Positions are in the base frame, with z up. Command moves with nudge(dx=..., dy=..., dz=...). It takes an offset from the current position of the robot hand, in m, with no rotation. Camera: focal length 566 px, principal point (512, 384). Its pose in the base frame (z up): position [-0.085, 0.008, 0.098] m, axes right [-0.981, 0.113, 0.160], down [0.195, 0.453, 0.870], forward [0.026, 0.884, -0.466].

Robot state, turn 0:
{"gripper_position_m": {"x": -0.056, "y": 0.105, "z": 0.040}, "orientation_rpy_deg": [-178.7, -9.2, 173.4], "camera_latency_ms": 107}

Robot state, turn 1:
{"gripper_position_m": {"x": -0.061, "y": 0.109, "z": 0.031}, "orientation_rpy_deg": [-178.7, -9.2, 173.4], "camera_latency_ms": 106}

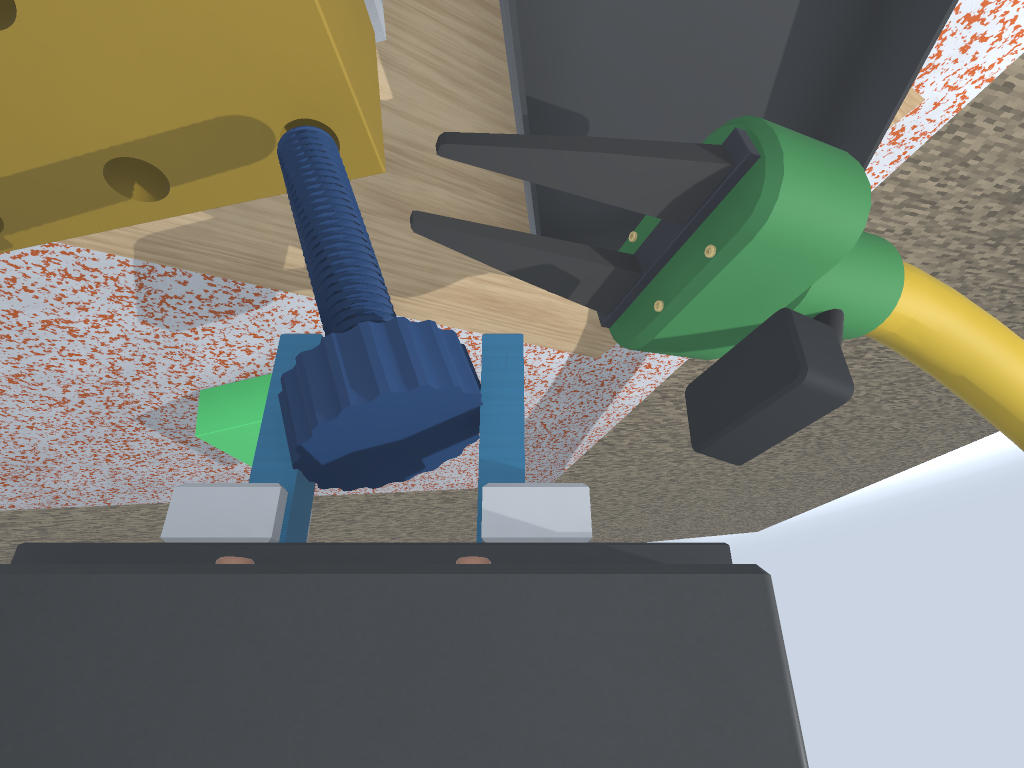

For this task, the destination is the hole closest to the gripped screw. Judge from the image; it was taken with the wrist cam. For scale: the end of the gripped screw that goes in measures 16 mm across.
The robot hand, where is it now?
{"x": -0.061, "y": 0.109, "z": 0.031}
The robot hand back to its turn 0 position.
nudge(dx=0.005, dy=-0.004, dz=0.009)
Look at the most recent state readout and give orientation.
[-178.7, -9.2, 173.4]
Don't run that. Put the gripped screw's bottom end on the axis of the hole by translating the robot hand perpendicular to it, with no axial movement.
nudge(dx=0.002, dy=0.007, dz=0.000)
